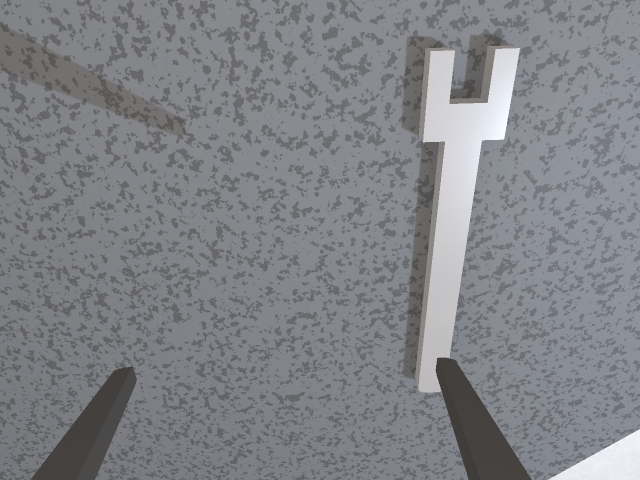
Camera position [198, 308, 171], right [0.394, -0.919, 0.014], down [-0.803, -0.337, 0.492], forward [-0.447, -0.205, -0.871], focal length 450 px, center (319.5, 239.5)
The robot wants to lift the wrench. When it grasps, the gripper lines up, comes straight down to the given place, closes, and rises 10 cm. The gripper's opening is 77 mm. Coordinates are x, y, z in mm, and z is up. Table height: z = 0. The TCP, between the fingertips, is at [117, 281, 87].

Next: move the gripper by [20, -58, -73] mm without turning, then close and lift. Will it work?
No.
